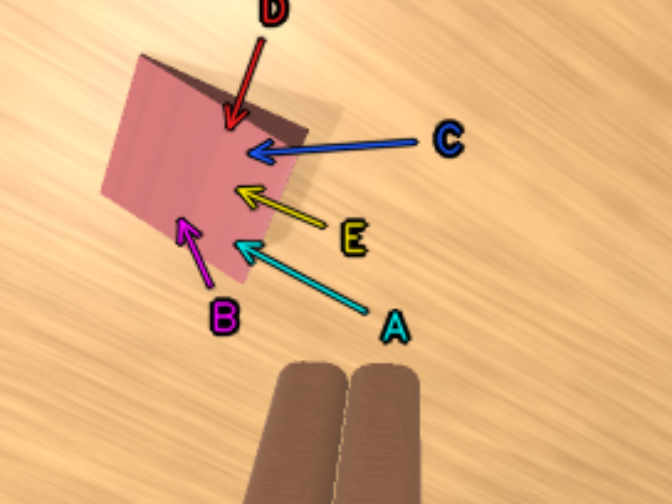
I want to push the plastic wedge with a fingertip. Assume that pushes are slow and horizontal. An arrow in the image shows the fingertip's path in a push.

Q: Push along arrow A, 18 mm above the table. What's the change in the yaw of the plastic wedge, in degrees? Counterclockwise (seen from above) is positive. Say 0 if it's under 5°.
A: -22
